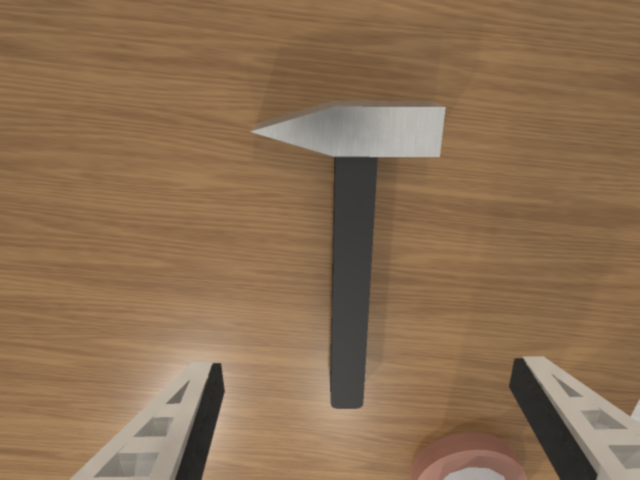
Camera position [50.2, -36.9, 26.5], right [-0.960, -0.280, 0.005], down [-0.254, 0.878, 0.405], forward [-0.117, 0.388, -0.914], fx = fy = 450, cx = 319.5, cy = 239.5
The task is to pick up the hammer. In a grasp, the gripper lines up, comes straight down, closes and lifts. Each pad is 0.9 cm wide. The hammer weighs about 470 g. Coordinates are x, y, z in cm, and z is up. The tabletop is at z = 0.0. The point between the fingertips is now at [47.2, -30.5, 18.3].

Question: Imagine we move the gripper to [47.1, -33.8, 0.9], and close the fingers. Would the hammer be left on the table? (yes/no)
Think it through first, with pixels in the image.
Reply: Open fingertips: [296, 117] and [416, 115]
Their height above the table: 0.9 cm
Way in: a finger hits the hammer at [292, 119].
Answer: yes

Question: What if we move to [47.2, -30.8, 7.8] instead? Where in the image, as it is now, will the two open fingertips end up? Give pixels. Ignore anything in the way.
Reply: [269, 208] and [419, 206]

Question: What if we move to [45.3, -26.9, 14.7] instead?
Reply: [277, 397] and [473, 394]
